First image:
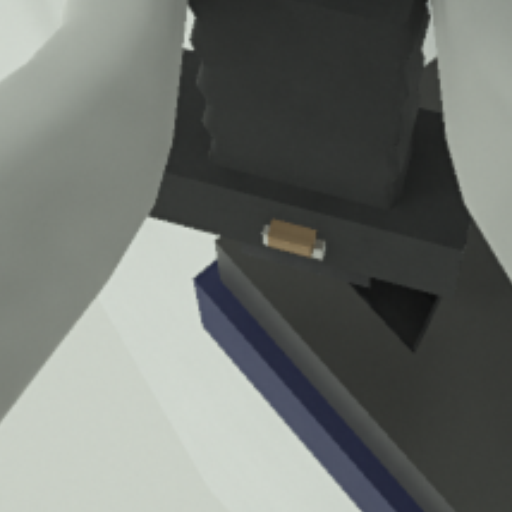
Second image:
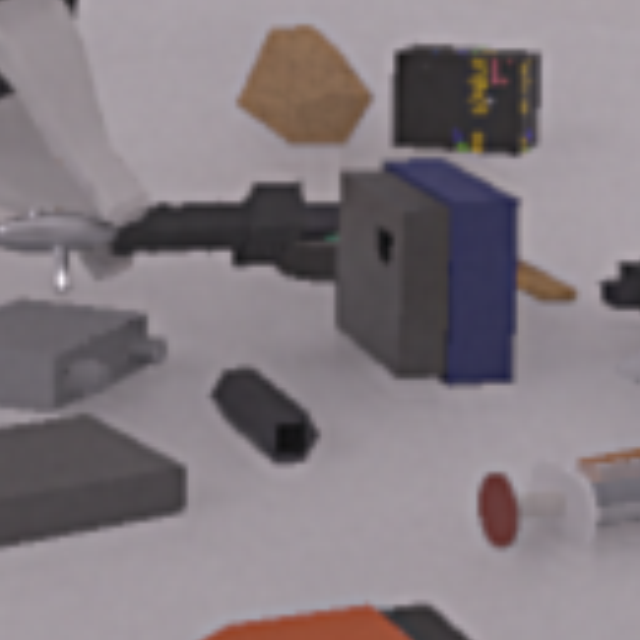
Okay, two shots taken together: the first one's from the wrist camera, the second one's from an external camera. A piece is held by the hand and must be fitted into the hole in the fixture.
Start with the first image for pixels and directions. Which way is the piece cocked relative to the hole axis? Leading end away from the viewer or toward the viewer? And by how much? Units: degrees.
0 degrees

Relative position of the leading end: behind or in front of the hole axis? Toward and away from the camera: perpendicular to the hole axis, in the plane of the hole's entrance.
In front

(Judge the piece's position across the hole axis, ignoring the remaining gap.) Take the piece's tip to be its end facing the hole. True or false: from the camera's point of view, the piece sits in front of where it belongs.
True

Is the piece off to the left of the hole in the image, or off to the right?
It's off to the left.

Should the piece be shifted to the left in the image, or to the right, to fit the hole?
It should be shifted to the right.

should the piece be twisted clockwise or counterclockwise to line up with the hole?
clockwise

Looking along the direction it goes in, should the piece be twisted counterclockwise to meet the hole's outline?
No.

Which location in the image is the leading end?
(314, 241)

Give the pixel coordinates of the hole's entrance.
(391, 269)

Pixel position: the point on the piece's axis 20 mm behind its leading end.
(312, 159)

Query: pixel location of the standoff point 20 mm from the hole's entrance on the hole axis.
(400, 197)

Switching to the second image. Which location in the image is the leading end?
(334, 222)

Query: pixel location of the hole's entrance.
(384, 246)

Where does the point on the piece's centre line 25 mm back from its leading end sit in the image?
(236, 225)

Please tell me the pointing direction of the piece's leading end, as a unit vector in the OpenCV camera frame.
[0.91, 0.02, 0.41]

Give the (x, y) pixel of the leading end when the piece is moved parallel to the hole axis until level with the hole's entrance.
(389, 219)

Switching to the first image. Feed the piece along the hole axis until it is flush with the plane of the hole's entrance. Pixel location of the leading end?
(314, 290)
